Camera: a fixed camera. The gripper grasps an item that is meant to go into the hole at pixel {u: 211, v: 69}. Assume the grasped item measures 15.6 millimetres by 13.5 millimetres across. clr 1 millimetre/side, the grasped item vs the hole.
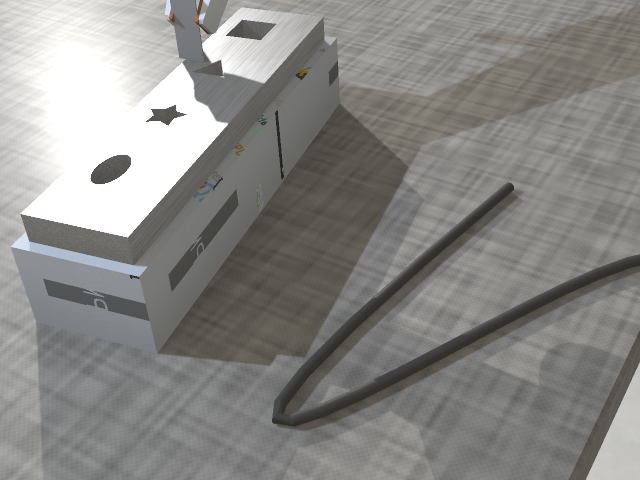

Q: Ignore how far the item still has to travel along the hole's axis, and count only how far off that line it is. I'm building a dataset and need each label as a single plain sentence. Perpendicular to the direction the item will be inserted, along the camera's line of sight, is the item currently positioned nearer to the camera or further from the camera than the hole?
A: It is positioned further from the camera.

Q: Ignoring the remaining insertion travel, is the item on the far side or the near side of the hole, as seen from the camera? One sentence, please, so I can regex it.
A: It is on the far side.

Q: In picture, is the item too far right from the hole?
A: No
